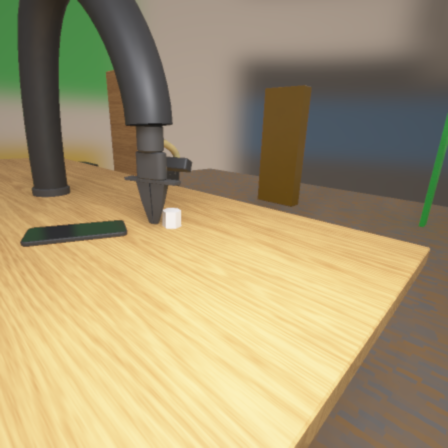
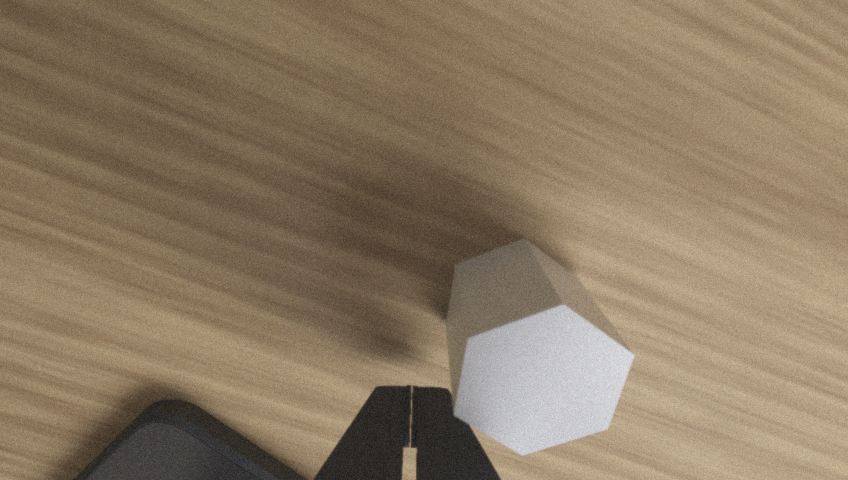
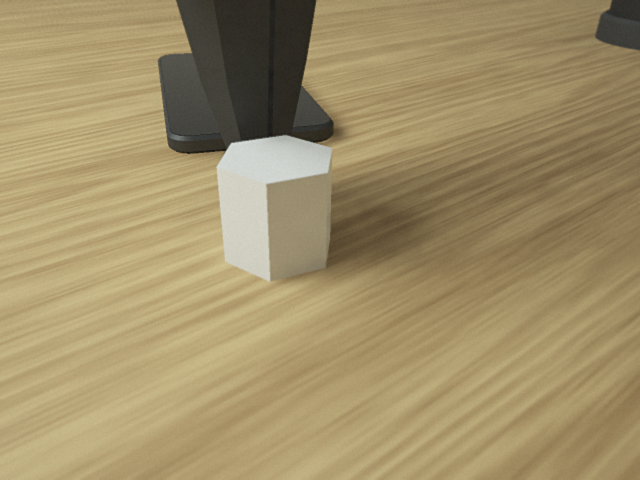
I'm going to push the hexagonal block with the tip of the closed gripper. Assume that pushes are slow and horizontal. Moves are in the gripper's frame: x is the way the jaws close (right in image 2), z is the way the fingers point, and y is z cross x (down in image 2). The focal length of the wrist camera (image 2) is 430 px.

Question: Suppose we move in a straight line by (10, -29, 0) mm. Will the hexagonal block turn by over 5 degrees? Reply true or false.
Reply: true
